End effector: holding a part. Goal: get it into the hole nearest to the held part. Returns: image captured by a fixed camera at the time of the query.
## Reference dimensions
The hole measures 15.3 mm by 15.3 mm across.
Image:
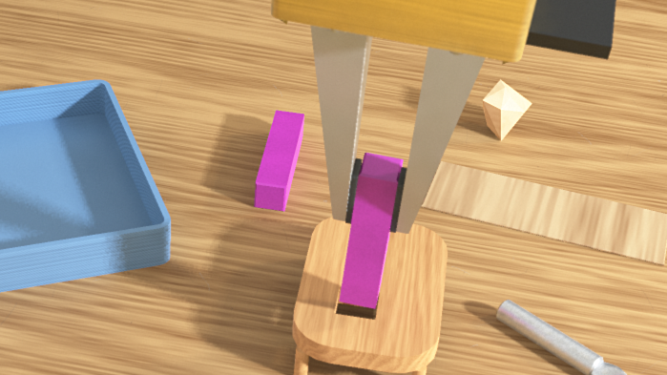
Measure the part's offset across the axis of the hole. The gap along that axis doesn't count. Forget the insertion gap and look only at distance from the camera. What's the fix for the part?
Move it away from the camera.

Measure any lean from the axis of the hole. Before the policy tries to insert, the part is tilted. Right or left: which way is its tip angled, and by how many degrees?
Left, 2 degrees

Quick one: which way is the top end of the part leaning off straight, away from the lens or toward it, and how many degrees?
Toward the lens, 2°

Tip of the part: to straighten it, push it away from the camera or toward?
Toward
